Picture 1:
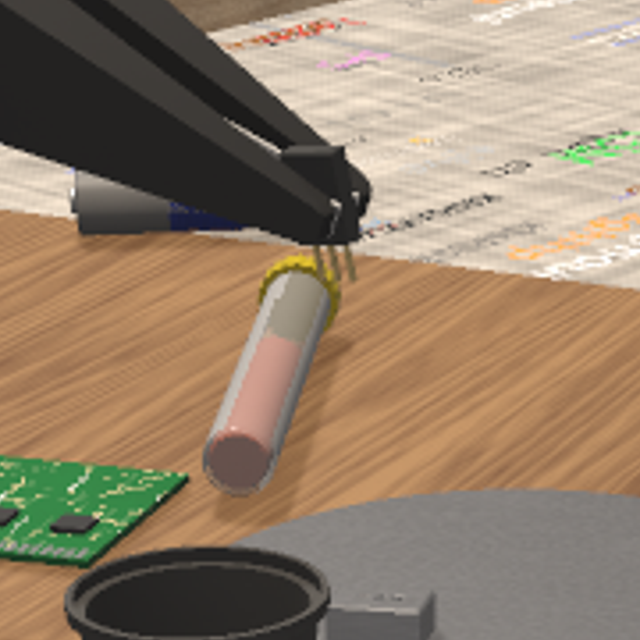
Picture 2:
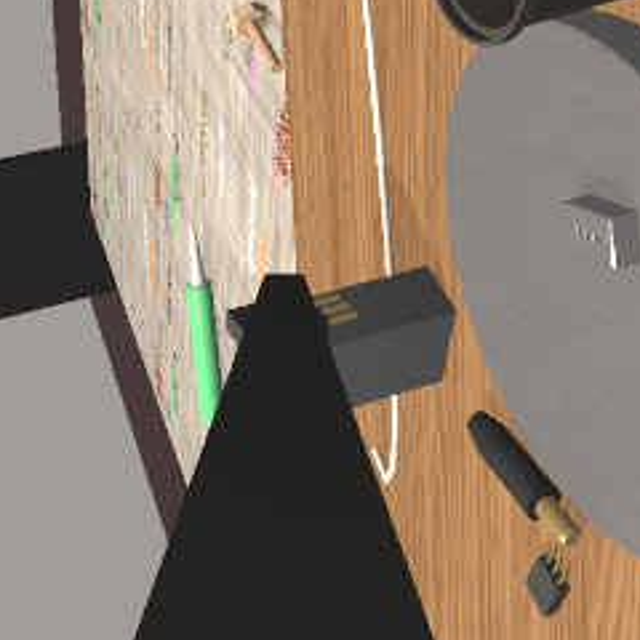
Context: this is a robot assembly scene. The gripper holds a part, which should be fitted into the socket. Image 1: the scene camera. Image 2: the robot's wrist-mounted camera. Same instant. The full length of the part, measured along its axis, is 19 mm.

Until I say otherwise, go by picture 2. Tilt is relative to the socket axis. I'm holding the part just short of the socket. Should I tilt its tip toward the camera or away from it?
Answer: Toward the camera.

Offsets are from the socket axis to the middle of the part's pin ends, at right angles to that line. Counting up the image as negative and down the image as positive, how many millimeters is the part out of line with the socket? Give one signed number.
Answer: +0.9 mm

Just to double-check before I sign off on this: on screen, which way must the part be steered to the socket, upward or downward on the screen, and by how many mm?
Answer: Upward, 0.9 mm

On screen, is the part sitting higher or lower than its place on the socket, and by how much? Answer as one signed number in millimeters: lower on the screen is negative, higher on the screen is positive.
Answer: -0.9 mm

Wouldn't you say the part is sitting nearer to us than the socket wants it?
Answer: Yes

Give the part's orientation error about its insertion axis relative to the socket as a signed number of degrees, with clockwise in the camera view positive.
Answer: 17°

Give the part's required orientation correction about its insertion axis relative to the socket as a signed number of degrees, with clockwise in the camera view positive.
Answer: -17°
